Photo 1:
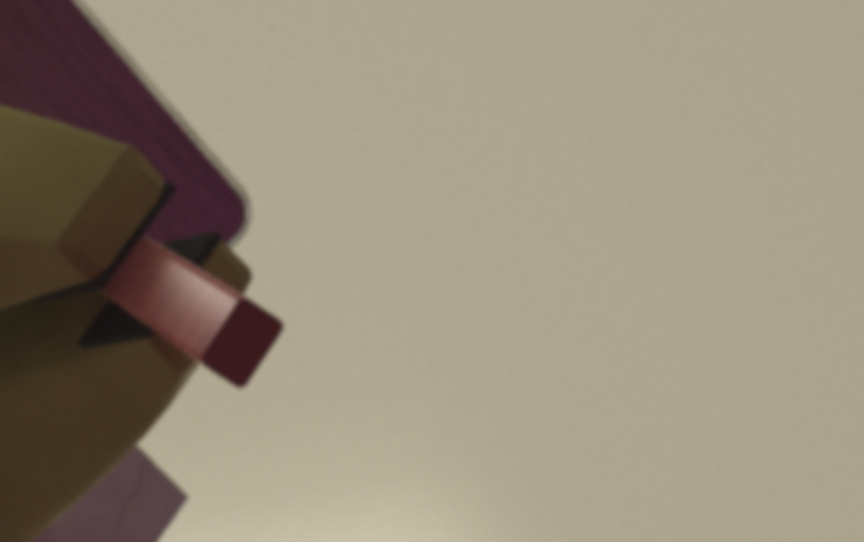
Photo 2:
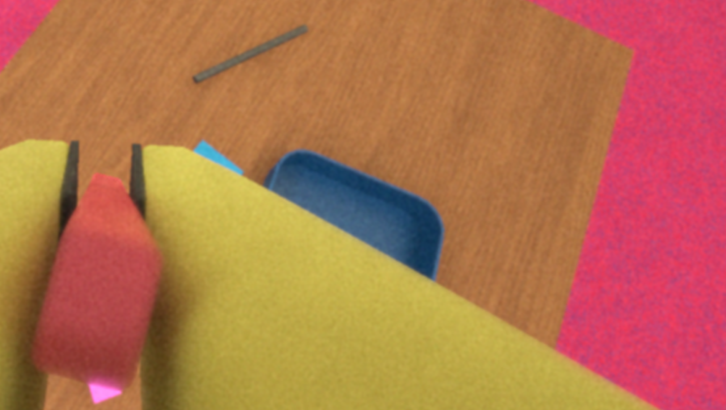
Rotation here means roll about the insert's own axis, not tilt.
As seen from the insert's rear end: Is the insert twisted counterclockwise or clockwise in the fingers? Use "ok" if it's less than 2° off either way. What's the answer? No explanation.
clockwise

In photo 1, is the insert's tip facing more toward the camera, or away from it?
toward

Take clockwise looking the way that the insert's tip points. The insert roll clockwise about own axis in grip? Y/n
yes

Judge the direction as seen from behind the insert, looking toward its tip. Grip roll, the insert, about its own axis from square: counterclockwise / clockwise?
clockwise
